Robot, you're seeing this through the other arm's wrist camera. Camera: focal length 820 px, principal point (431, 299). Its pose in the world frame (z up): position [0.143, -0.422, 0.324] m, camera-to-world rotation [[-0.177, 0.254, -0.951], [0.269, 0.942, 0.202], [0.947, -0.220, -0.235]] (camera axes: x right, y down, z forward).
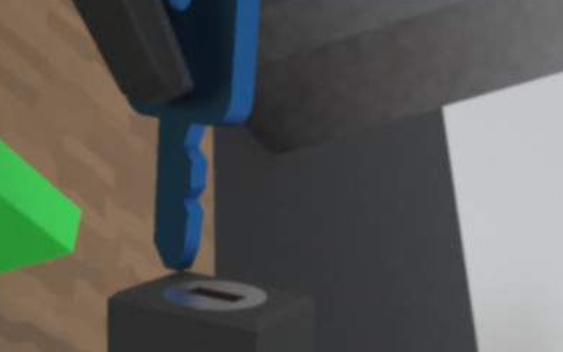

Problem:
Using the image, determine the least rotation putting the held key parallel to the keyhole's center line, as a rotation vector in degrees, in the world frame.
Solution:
[0, 1, 2]
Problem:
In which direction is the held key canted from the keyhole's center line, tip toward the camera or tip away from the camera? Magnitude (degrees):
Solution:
Toward, 2°
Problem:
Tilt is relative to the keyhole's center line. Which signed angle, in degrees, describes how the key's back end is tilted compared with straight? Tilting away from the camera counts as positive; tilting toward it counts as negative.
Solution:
+2°
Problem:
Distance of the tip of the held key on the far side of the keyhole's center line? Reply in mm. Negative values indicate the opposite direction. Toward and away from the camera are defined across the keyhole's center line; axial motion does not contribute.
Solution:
+7.2
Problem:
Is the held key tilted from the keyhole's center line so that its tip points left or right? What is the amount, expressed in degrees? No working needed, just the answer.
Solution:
Left, 1°
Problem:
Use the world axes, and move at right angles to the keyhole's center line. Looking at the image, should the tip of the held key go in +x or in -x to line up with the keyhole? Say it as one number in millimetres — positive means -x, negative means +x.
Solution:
-4.5
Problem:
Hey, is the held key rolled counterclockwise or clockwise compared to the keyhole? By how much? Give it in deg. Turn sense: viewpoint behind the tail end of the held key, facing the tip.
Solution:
Clockwise, 13°
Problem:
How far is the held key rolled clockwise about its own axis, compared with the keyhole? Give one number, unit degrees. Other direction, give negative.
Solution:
+13
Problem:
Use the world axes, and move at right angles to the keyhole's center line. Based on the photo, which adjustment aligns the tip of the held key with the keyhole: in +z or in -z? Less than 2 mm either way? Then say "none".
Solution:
+z
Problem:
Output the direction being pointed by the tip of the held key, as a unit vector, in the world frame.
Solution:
[0.04, 0.92, -0.38]
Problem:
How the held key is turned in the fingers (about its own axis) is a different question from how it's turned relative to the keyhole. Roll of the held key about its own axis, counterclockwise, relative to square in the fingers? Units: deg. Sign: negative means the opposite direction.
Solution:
-13
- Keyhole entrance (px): (215, 294)
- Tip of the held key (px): (177, 268)
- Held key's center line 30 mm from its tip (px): (189, 33)
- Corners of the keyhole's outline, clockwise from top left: (183, 292), (198, 286), (247, 297), (234, 303)
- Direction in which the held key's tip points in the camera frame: [-0.12, 0.97, 0.23]
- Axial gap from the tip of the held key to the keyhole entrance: 1.3 mm
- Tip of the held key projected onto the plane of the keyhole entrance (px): (177, 278)
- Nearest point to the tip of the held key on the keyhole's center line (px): (216, 284)
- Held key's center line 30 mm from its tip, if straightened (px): (183, 32)
